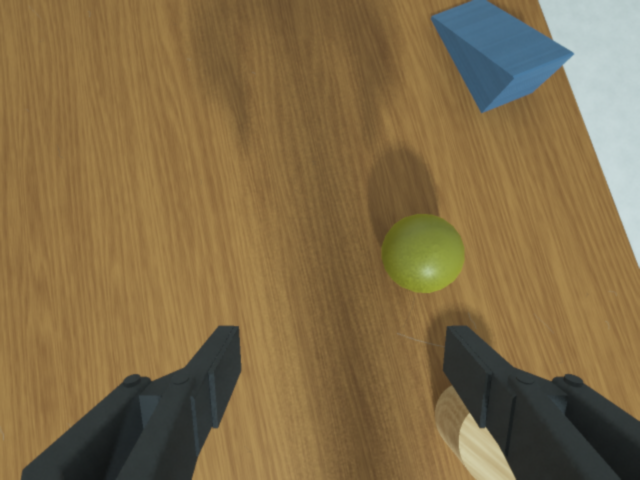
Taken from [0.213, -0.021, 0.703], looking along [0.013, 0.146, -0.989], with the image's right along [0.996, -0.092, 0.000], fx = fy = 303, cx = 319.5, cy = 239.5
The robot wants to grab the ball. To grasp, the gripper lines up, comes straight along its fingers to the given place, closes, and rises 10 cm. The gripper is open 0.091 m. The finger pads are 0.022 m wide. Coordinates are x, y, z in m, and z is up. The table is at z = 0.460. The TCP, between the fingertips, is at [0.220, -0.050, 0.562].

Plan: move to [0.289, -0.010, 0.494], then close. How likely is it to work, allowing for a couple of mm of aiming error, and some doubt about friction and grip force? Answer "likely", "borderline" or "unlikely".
likely

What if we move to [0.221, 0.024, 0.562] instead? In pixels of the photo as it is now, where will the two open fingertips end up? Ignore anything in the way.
[234, 189] and [422, 189]
